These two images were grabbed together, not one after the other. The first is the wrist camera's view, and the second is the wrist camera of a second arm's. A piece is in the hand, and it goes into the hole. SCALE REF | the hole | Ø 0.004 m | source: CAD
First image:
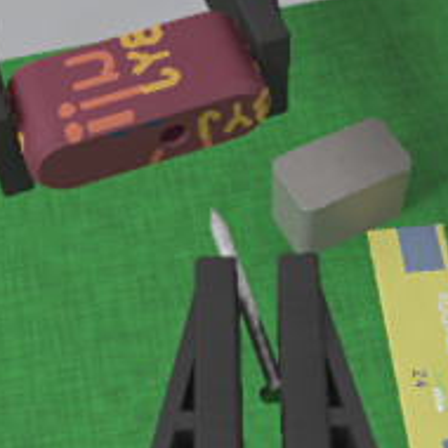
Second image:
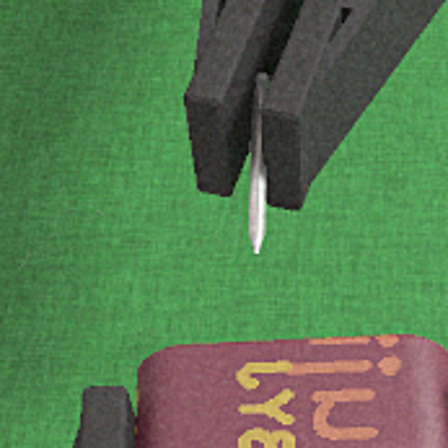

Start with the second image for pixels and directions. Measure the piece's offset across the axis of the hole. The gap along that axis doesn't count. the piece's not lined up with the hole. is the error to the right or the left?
to the left

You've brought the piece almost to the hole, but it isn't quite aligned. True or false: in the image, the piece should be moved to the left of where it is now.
False

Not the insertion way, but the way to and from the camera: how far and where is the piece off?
1.7 mm too close to the camera
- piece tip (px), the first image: (212, 209)
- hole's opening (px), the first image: (174, 135)
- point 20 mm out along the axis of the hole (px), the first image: (217, 243)
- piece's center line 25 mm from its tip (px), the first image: (268, 363)
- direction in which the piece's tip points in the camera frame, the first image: [-0.29, -0.83, 0.48]
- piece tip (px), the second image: (256, 254)
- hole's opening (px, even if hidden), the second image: (266, 363)
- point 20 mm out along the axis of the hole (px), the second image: (262, 234)
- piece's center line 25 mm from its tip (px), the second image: (259, 110)
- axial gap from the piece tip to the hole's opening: 15.5 mm
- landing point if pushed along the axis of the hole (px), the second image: (258, 356)
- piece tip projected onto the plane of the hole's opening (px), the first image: (178, 127)
